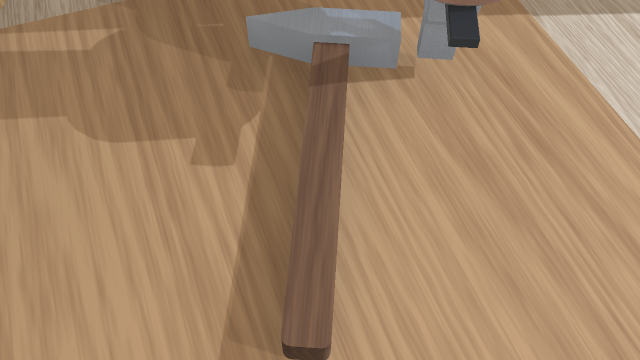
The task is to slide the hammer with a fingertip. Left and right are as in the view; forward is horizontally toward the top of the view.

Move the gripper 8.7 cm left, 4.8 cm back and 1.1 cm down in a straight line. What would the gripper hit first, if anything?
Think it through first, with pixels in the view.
Path of the gripper's tip: [434, 53] to [285, 127]
Height above the table: 1.4 cm to 0.3 cm
After 4.9 cm, a finger hits the hammer at [346, 88].
Answer: The hammer
